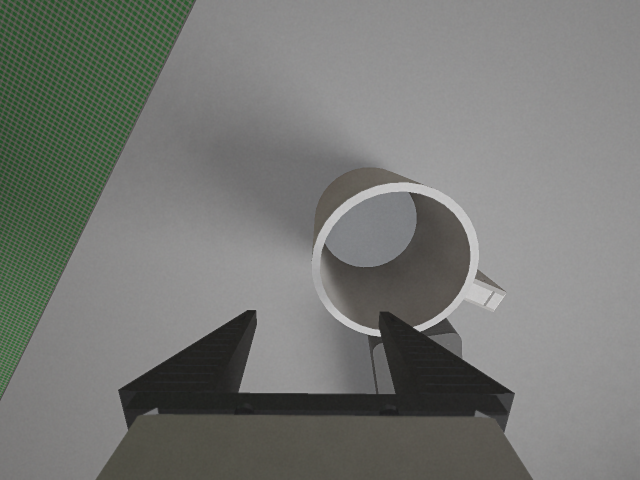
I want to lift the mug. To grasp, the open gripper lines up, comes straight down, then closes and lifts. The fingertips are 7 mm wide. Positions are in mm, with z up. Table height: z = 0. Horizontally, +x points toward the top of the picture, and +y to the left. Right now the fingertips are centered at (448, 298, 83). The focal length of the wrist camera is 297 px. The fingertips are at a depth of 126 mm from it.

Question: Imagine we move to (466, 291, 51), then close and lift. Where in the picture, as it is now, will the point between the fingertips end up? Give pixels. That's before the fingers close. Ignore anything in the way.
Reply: (330, 251)

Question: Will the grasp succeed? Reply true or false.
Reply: true

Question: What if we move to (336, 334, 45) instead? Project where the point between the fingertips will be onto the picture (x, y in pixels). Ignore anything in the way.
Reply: (263, 431)

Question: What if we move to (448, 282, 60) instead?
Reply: (349, 291)

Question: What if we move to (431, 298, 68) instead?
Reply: (318, 331)

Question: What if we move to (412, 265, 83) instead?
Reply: (388, 385)
